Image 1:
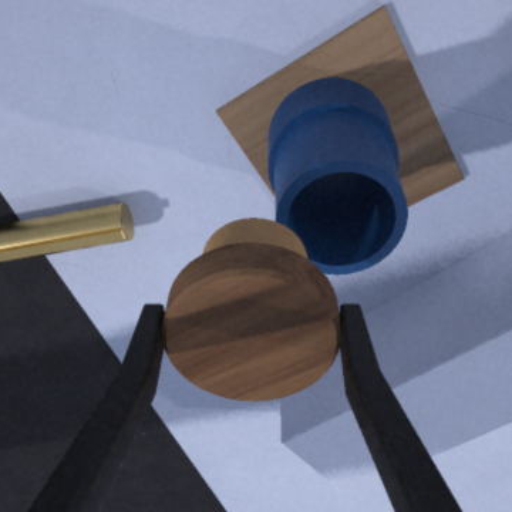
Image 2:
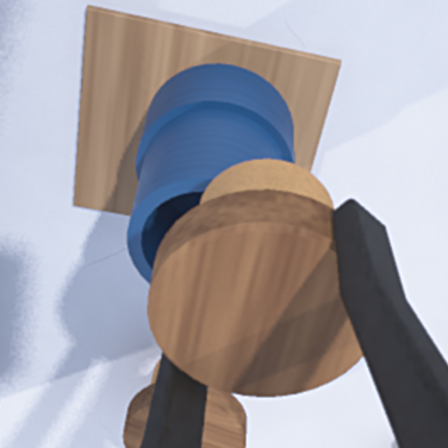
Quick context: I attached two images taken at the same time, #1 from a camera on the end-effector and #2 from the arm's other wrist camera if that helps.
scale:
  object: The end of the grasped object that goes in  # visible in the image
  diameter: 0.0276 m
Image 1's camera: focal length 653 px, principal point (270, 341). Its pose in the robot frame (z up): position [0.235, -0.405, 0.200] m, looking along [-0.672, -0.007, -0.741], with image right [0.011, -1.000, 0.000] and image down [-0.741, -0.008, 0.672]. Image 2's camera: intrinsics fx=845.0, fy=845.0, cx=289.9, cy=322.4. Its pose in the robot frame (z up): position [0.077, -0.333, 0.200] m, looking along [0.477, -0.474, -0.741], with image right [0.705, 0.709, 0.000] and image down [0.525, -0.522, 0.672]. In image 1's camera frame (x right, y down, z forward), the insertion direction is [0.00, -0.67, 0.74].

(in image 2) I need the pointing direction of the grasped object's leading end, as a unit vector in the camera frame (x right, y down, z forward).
[0.00, -0.67, 0.75]
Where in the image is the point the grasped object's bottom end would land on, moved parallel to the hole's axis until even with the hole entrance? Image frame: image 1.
(255, 230)
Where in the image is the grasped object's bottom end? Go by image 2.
(267, 218)
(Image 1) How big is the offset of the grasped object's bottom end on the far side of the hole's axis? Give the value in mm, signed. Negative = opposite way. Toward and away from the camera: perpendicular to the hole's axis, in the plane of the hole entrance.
1
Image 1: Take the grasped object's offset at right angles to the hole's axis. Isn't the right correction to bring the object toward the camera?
Yes
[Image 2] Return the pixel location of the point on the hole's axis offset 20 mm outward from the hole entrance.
(199, 306)
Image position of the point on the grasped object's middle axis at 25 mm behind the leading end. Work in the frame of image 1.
(252, 329)
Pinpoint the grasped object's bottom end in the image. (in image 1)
(254, 263)
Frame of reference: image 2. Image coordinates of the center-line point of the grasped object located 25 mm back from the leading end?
(264, 303)
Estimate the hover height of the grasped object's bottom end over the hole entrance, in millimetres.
15 mm
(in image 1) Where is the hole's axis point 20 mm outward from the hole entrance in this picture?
(348, 266)
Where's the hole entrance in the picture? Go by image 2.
(206, 246)
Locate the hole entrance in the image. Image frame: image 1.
(341, 221)
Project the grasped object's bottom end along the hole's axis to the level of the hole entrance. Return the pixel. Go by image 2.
(268, 176)
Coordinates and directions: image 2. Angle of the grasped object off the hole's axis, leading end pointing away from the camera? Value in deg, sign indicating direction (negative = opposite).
0.4
